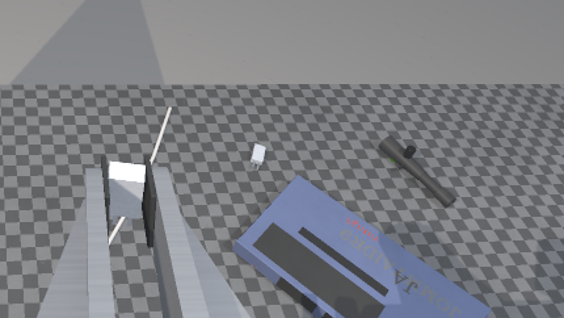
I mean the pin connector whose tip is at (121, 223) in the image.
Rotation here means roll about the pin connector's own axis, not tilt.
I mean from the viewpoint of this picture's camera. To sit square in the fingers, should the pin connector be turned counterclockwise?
yes
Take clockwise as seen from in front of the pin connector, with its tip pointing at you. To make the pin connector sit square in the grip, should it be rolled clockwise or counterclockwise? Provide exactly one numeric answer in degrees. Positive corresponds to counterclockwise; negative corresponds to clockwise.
-9.0
